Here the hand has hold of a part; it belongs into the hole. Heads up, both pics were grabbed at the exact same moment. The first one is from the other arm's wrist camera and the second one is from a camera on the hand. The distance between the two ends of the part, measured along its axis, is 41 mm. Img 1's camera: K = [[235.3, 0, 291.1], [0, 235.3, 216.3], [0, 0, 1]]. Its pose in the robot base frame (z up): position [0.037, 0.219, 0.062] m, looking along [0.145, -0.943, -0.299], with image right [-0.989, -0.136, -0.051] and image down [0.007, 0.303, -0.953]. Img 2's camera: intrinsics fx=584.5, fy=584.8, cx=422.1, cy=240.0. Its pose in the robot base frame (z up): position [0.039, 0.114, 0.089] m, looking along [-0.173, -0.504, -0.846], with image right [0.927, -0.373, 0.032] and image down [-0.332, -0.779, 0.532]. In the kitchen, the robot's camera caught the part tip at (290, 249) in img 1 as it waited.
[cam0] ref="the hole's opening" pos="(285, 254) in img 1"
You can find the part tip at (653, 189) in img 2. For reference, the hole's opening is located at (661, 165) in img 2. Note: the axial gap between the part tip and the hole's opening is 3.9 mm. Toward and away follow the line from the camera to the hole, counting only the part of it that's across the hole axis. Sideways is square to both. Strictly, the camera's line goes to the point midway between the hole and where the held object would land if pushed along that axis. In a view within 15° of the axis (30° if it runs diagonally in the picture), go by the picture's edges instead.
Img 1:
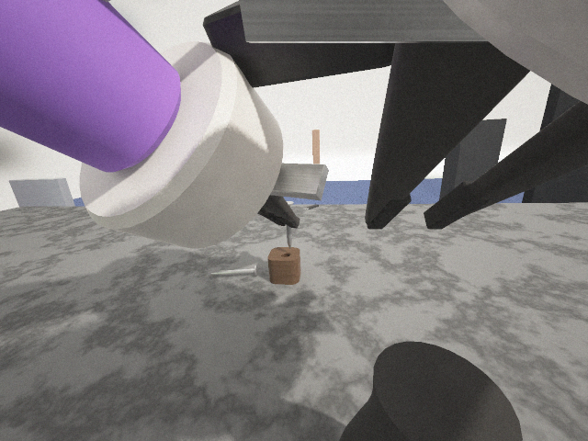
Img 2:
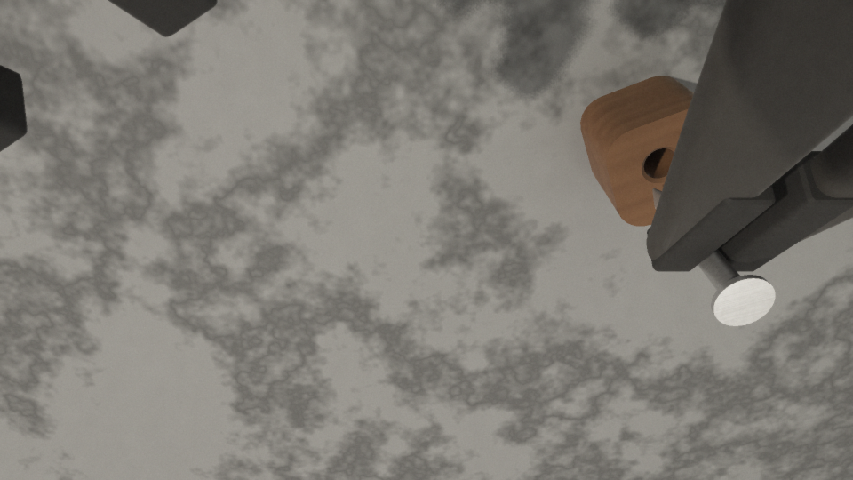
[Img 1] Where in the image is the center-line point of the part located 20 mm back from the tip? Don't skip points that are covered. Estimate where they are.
(288, 226)
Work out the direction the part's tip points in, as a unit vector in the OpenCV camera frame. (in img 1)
[0.05, 0.95, 0.32]
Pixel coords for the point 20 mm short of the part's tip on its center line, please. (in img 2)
(691, 236)
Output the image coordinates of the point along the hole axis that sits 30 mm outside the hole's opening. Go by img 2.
(725, 236)
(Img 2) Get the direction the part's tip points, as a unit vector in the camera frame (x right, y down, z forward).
[-0.02, -0.52, 0.85]
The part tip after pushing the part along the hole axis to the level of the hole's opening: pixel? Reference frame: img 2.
(647, 181)
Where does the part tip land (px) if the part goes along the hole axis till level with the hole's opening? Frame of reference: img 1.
(290, 253)
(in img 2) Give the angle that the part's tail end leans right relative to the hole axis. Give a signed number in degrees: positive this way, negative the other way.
0
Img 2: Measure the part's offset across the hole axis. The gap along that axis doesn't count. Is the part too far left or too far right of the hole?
left
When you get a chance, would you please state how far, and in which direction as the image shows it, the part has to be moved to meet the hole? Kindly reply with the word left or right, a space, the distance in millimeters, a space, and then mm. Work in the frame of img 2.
right 4 mm
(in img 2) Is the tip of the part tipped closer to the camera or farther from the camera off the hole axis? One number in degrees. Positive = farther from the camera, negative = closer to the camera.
1
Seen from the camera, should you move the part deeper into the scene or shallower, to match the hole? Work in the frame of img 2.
Shallower
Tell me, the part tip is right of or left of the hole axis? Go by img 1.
right
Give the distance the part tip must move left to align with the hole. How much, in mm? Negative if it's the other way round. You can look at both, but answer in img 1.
4
